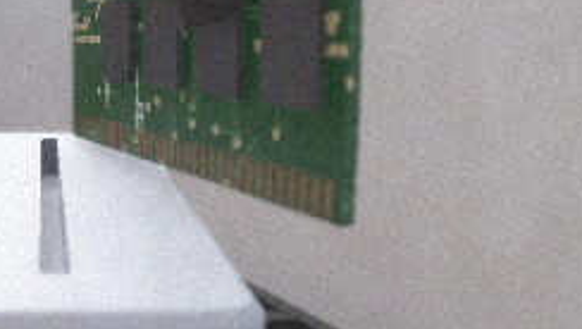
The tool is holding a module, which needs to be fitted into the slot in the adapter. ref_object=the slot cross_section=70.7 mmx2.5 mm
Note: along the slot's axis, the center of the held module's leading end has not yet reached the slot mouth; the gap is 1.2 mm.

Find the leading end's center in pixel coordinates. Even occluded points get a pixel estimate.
(174, 167)

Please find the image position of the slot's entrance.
(51, 183)

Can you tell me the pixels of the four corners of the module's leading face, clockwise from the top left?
(75, 136), (85, 136), (344, 223), (330, 225)

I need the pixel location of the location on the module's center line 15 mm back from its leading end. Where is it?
(175, 46)

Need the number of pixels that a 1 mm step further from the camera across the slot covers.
1.8

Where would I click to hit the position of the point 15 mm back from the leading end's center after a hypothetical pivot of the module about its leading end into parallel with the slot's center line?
(177, 46)

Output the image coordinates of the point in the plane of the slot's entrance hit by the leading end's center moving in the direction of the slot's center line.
(174, 177)

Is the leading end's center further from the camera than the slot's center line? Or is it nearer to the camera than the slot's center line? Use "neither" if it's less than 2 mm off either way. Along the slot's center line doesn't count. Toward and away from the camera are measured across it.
further

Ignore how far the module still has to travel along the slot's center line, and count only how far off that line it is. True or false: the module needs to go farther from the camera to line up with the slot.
False

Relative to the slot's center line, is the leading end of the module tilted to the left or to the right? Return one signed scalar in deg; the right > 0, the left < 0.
1

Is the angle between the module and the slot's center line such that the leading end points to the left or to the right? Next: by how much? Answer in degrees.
right, 1°

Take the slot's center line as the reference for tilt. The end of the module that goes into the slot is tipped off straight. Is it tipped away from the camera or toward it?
toward

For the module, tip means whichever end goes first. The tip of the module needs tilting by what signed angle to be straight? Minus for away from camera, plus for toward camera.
-2°

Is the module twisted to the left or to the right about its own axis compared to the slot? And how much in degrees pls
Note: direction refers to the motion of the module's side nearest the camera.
right, 18°

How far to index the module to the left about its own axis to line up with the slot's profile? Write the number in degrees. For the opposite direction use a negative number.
18

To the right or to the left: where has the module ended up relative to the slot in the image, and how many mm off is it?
To the right, 15.0 mm
